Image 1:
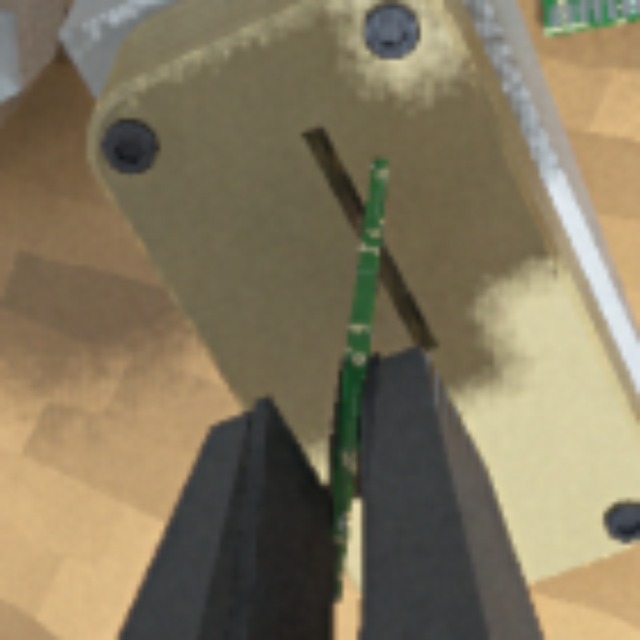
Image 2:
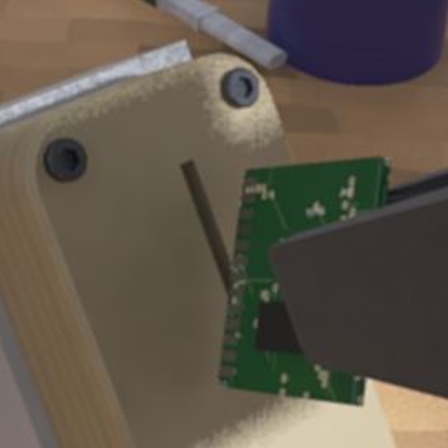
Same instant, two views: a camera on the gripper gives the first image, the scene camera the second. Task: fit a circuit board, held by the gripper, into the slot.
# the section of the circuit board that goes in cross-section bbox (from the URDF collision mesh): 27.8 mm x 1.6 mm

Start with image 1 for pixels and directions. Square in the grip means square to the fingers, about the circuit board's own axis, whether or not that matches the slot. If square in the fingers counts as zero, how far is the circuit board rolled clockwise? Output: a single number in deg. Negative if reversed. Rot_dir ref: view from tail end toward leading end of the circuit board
30
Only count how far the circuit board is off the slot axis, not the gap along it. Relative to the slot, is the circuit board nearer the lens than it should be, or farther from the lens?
Farther
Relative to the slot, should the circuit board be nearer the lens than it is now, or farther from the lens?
Nearer
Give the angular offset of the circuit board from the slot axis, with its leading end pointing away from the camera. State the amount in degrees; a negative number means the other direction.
-3
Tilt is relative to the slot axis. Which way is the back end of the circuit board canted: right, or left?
It's canted left.
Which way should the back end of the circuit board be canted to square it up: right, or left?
It should be canted right.
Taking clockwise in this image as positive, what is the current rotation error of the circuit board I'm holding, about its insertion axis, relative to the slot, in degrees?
+30°
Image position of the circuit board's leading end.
[369, 278]
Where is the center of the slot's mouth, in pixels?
[373, 245]
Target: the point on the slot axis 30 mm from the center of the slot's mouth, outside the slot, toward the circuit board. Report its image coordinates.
[375, 419]
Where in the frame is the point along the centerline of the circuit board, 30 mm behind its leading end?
[344, 478]
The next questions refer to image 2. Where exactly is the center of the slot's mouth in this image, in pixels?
[223, 264]
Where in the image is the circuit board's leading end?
[235, 278]
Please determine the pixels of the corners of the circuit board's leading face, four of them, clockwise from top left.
[242, 169], [253, 171], [227, 387], [216, 386]
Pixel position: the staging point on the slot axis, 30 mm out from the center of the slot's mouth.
[368, 250]
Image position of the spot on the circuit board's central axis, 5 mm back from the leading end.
[254, 278]
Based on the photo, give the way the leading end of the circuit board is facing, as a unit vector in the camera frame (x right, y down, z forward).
[-0.49, 0.02, 0.87]
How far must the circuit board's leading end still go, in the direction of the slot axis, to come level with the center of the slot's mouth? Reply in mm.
3.3 mm
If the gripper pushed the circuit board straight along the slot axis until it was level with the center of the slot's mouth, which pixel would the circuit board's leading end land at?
[220, 279]
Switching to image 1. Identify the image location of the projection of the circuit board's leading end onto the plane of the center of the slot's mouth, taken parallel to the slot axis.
[369, 261]
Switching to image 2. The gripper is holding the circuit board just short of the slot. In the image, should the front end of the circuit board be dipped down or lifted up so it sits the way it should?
down
